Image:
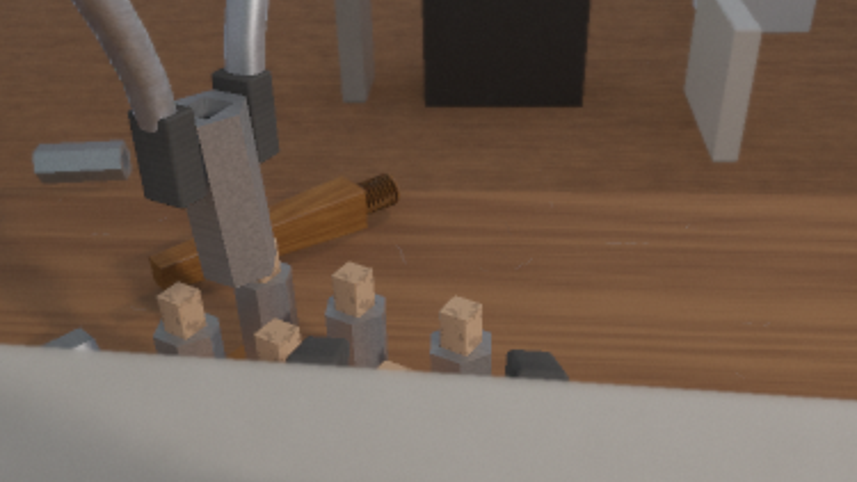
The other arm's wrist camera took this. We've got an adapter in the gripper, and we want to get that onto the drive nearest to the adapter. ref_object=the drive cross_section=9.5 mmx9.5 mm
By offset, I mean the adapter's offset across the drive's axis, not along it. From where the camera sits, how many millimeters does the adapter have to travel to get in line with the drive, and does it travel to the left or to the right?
6.7 mm, to the right
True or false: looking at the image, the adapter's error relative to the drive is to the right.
False
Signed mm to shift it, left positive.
-6.7 mm
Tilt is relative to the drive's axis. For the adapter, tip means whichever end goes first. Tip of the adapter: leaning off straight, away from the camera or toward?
Away
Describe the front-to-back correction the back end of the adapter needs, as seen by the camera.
Leaning away from the camera
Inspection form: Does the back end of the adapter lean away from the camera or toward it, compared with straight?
The back end leans 2° toward the camera.
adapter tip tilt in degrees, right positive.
3
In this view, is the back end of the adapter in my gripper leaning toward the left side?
Yes
